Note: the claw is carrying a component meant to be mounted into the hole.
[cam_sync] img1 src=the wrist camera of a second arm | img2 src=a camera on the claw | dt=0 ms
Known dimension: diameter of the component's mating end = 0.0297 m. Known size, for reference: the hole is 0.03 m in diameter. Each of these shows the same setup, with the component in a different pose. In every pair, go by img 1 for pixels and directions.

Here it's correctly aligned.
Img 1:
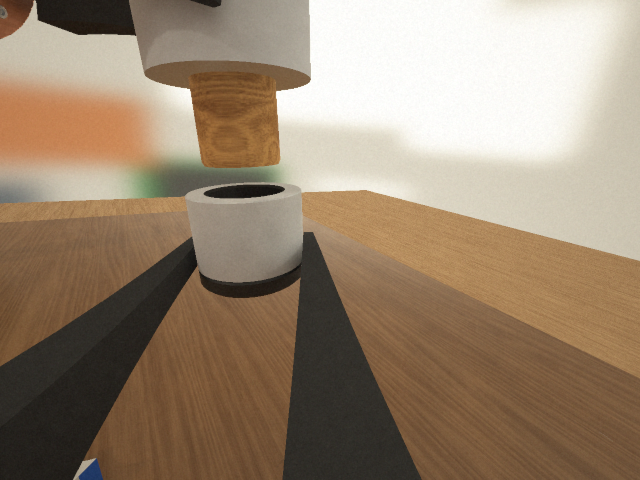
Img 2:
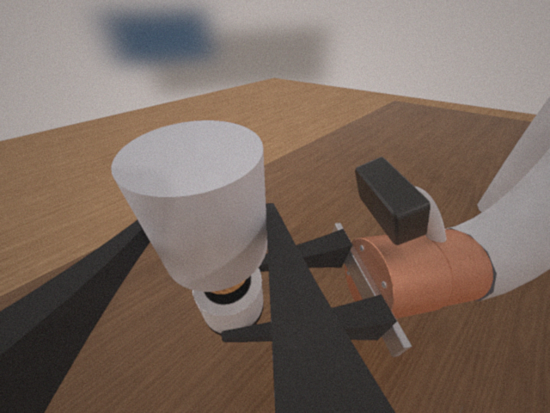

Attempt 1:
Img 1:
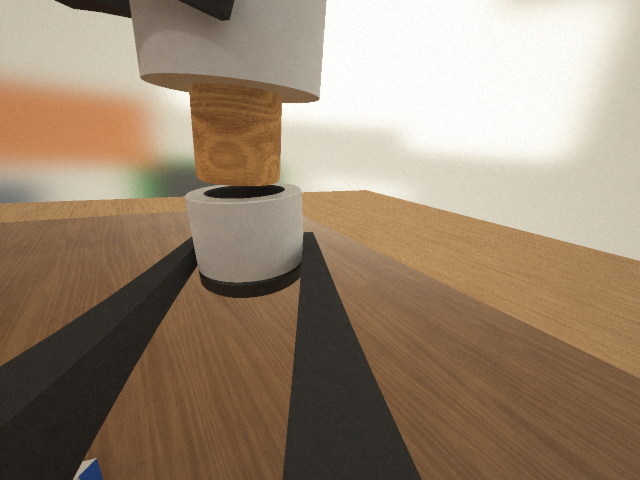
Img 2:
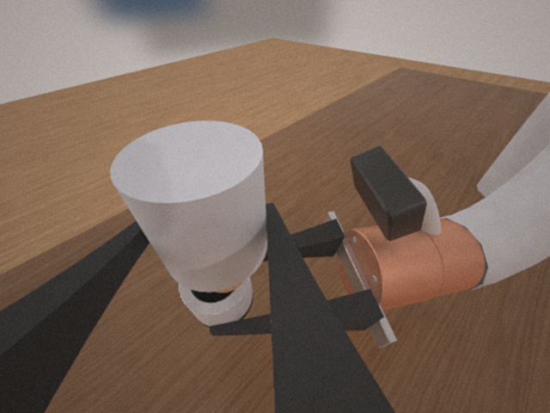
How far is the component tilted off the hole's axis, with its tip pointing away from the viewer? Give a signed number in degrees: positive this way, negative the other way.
1.8

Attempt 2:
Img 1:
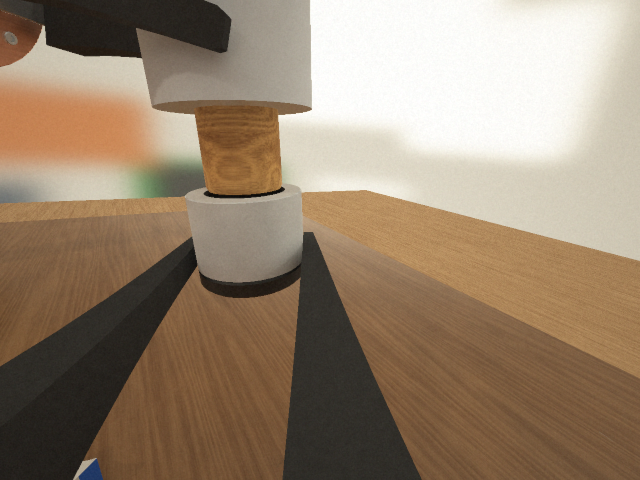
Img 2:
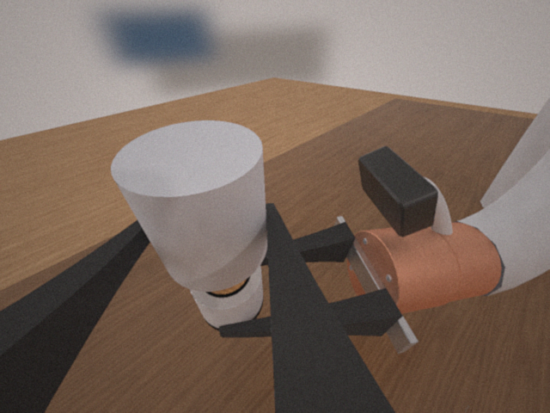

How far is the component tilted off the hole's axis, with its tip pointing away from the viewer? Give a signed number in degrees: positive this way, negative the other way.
-0.3

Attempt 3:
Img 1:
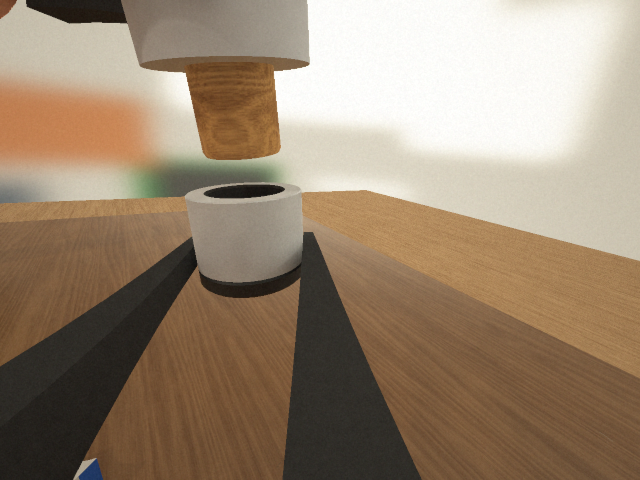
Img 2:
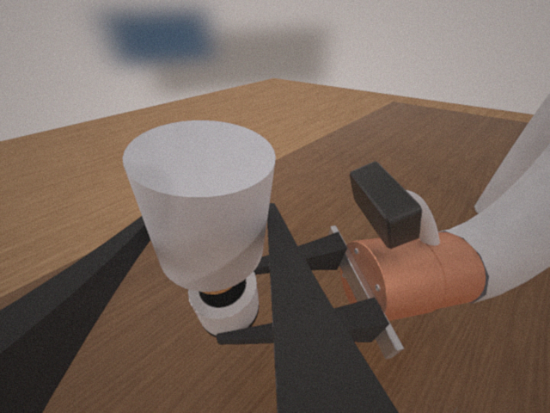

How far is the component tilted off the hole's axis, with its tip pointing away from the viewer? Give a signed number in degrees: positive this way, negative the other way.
6.6
